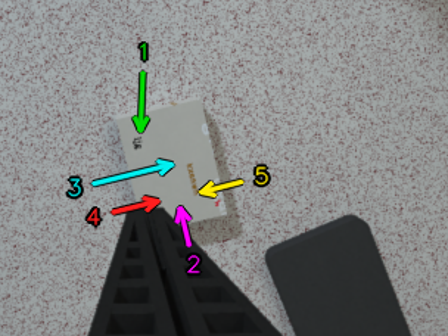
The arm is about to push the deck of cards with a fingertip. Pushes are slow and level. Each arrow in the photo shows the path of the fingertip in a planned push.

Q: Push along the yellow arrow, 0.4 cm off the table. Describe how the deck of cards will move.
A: It slides, and turns clockwise by about 15° (seen from above).

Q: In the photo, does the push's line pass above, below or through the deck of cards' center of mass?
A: Below it

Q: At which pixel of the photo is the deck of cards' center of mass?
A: [170, 164]
